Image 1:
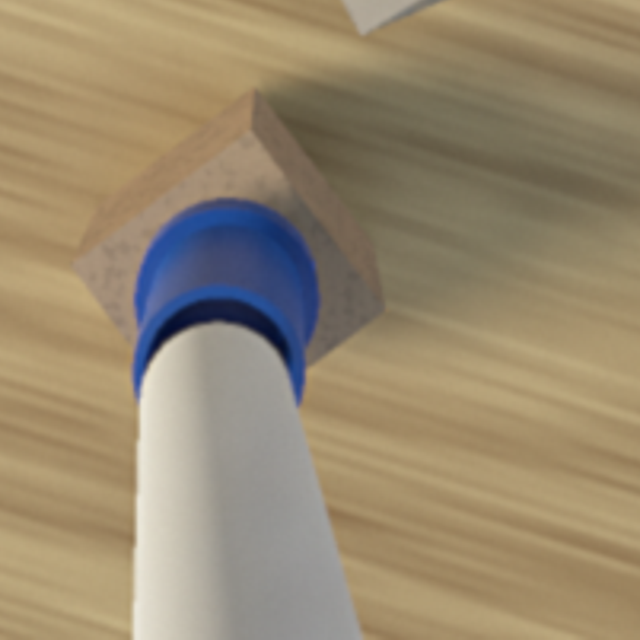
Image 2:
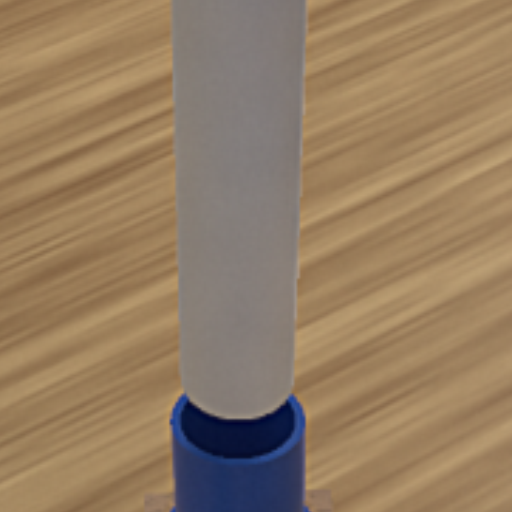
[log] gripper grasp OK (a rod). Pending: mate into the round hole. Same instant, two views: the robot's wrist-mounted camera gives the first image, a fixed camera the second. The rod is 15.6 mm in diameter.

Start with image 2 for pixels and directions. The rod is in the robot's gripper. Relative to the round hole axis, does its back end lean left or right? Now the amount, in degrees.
Right, 1 degree

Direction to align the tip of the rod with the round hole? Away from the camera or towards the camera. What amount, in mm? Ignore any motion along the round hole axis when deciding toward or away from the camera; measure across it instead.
0.0 mm

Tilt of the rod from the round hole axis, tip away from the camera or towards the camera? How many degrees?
Away, 7 degrees

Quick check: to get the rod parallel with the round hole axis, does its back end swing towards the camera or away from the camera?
Away
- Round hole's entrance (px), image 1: (219, 372)
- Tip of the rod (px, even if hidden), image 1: (216, 398)
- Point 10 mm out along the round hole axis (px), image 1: (214, 411)
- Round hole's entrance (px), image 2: (238, 419)
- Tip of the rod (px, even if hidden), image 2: (237, 382)
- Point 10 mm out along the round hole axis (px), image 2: (236, 363)
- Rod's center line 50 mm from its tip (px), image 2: (238, 90)
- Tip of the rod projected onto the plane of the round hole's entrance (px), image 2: (238, 419)
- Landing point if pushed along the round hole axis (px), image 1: (218, 371)

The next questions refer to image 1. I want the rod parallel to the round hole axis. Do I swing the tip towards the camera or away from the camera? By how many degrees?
Towards, 5 degrees

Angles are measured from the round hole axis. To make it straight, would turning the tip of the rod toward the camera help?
Yes
